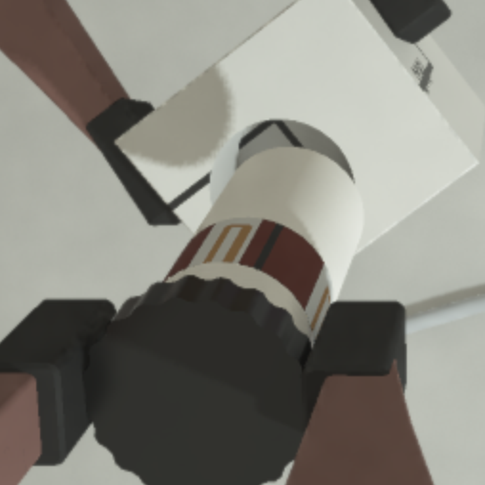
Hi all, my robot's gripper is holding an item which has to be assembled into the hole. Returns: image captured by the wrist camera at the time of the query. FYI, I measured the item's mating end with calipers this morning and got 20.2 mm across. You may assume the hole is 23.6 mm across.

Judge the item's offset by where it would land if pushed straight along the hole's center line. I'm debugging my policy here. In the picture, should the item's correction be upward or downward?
Downward

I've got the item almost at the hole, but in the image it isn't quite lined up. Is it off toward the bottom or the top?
top

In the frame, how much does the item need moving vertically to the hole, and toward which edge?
3.4 mm, toward the bottom edge

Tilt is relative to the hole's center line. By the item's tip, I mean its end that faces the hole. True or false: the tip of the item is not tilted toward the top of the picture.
False

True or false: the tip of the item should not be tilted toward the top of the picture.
True

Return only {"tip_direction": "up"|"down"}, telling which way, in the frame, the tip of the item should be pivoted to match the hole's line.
{"tip_direction": "down"}

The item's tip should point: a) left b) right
a

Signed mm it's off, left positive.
-6.0 mm

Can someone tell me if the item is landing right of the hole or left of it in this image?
It's landing right of it.
